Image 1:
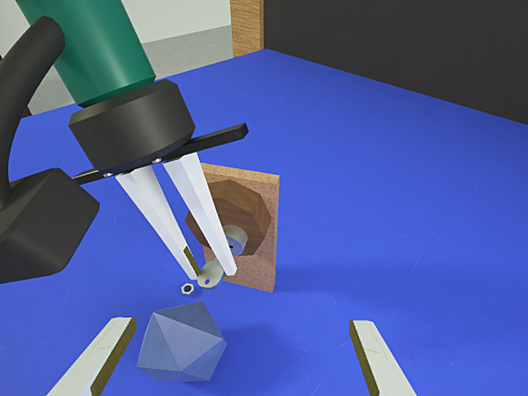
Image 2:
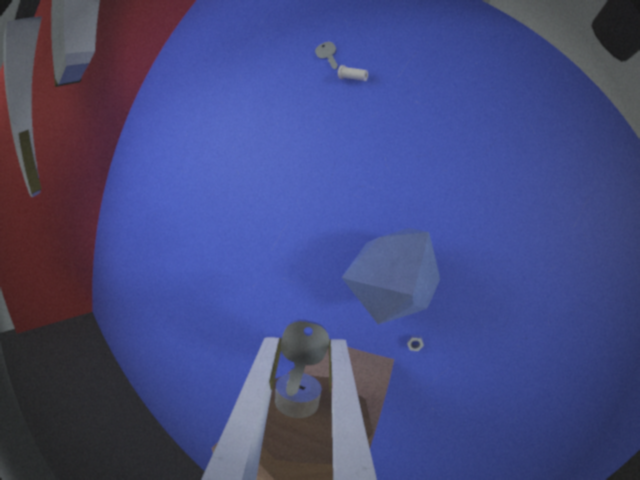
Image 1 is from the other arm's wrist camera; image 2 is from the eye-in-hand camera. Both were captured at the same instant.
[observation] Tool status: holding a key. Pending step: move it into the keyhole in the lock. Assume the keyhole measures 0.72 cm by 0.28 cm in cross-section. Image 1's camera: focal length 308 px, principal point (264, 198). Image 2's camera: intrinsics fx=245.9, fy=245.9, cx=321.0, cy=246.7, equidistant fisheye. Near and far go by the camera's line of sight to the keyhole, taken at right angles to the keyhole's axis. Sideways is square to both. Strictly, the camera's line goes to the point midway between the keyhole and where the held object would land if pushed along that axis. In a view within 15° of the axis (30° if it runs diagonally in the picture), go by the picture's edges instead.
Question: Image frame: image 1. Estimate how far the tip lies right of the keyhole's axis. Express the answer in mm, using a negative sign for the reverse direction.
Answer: -3.0

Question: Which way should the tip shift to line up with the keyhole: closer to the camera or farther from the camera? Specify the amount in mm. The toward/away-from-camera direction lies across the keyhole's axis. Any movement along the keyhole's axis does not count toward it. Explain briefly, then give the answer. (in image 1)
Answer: Image 1: tip at (227, 240), keyhole at (228, 246)
Image 2: tip at (289, 394), keyhole at (298, 386)
Let g be the gap along the axis, d the offset away from image 1's camera, and s the offset to the right in image 1
s ≈ -3.0 mm
In image 1 it looks -4.1 mm out along the axis: 0.81 g + 0.59 d = -4.1
In image 2 it looks -4.0 mm across the axis (right is positive): 0.67 d - 0.74 s = -4.0
Solving: g = 1.7 mm, d = -9.3 mm
So: 9.3 mm farther

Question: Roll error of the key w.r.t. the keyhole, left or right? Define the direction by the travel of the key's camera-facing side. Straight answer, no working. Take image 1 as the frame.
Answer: left

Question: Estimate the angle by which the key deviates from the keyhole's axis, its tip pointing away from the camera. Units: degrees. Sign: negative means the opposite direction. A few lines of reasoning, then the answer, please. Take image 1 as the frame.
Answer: Tip at (227, 240)
30 mm back along its center line: (212, 274)
If it were straight, that would be at (213, 270)
The difference has a component of 5.1 px farther from the camera
At about 0.73 px/mm, that's 5.1 / 0.73 = 7.0 mm
Its tail end leans asin(7.0 / 30) = 13° that way, so its tip points closer to the camera
So: -13

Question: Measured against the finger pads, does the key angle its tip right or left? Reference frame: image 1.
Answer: right
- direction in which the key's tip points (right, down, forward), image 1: [0.32, -0.77, 0.55]
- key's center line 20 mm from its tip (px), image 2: (299, 361)
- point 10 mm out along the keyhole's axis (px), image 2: (300, 372)
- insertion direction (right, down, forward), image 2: [-0.13, 0.98, 0.17]
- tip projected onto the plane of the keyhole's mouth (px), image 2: (289, 396)
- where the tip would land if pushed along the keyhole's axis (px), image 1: (228, 238)
